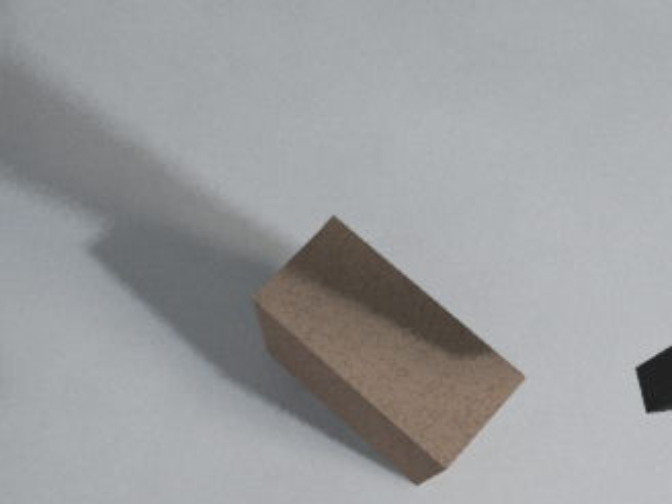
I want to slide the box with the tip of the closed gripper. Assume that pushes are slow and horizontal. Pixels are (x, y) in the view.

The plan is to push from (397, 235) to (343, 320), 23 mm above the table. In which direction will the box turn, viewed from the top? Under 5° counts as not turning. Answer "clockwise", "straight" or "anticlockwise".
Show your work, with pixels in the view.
In the view, it goes mostly down.
The center of mass is at (379, 363).
The push's line passes left of the center of mass.
Pushing down, left of the center of mass, turns it counterclockwise.
Answer: anticlockwise
